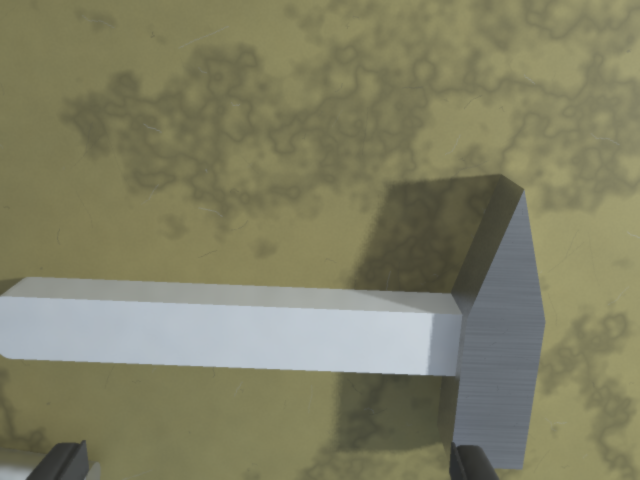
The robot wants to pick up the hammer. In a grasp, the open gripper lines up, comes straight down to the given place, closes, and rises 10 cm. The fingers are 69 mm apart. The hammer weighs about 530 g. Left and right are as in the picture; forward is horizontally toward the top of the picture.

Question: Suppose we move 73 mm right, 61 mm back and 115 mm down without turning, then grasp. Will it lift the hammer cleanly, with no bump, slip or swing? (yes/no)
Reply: yes
